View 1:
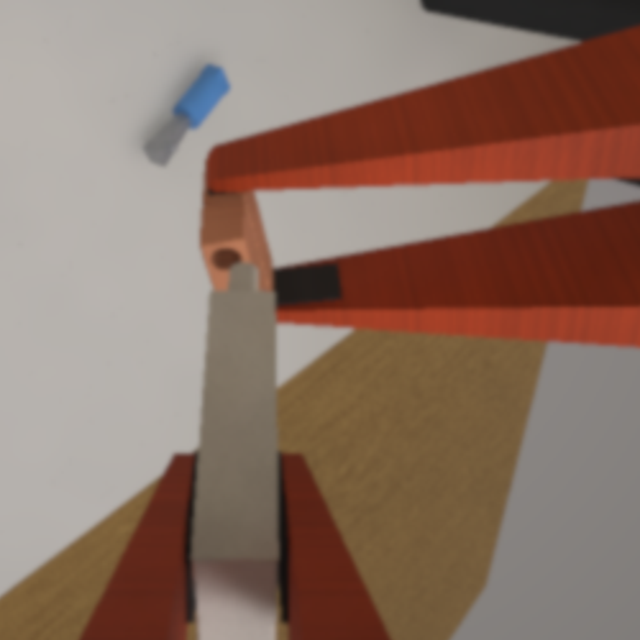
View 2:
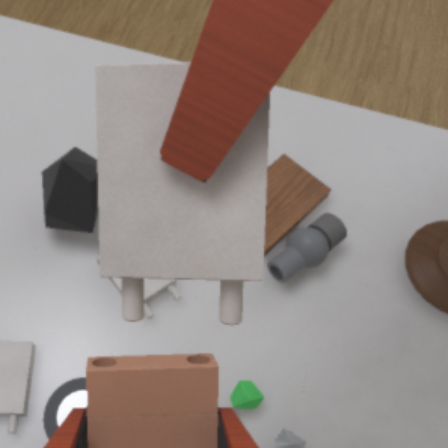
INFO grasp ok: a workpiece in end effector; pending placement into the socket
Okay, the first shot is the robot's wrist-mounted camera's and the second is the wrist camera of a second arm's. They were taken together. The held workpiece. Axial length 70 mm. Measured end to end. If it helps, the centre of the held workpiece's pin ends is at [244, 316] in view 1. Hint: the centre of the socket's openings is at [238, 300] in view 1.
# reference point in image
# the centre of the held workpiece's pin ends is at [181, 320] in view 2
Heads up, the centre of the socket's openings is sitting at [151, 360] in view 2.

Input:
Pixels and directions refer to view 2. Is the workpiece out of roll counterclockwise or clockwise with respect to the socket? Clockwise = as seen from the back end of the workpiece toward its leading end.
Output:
Clockwise

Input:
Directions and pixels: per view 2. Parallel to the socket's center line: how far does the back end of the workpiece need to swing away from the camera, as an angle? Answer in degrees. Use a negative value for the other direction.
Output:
-1

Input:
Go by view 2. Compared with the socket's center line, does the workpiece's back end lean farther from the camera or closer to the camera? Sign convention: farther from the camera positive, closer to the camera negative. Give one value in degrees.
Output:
1

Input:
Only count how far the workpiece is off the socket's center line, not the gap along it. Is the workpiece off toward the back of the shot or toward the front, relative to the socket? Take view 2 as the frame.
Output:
Toward the front
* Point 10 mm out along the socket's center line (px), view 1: [238, 331]
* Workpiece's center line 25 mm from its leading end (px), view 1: [241, 407]
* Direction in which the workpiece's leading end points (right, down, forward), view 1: [0.02, -0.64, 0.77]
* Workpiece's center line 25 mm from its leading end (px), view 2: [182, 234]
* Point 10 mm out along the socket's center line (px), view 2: [151, 329]
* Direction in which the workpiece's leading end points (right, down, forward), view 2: [0.00, 0.98, 0.19]
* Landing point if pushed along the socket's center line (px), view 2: [180, 364]
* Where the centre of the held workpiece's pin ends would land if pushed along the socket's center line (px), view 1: [244, 274]
